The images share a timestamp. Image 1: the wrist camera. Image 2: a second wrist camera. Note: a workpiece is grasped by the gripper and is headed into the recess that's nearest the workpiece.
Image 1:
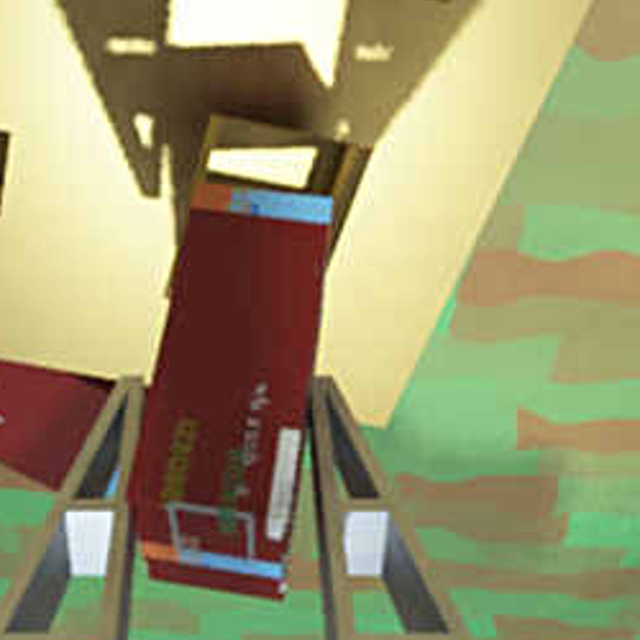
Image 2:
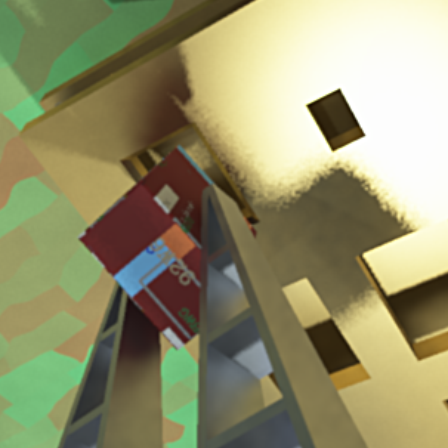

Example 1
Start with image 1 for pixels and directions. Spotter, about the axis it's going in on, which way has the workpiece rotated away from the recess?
Counterclockwise
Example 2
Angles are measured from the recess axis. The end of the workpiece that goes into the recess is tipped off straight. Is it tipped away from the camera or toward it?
toward
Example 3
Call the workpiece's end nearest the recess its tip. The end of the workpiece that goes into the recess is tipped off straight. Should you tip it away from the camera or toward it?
away
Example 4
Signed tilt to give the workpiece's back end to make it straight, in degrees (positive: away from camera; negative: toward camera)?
-17°
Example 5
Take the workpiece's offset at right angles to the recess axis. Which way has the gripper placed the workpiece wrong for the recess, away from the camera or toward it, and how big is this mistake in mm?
Toward the camera, 1.5 mm.
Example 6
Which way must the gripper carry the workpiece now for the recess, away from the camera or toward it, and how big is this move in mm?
Away from the camera, 1.5 mm.
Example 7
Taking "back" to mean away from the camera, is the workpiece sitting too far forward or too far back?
too far forward
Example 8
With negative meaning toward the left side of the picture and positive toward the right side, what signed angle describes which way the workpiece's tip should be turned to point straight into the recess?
-8°
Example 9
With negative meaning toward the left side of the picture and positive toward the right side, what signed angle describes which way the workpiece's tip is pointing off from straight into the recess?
+8°
